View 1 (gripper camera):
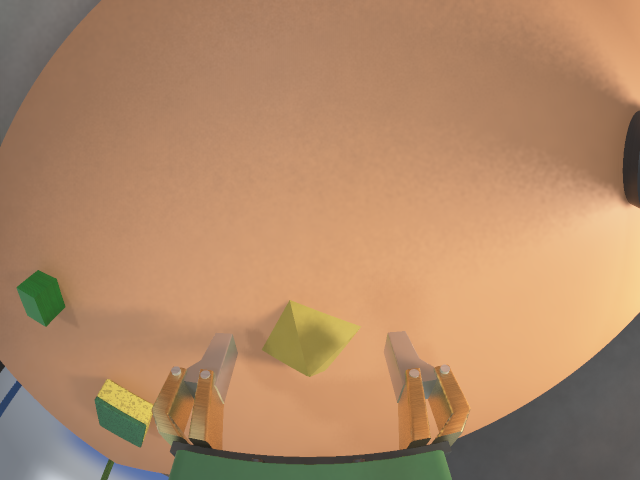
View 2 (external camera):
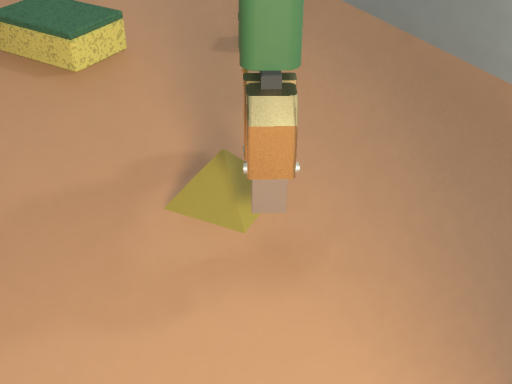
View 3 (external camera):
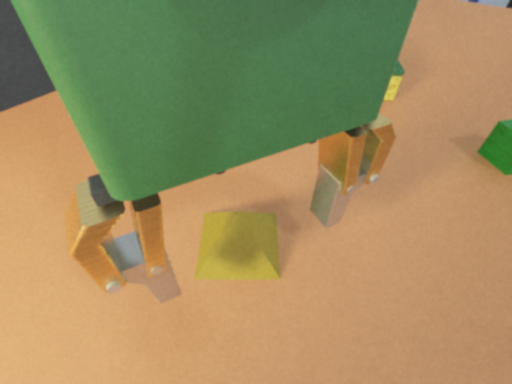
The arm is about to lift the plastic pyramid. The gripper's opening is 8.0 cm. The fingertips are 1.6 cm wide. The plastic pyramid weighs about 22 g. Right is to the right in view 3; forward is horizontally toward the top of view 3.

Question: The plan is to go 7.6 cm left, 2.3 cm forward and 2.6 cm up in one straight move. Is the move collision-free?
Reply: Yes.
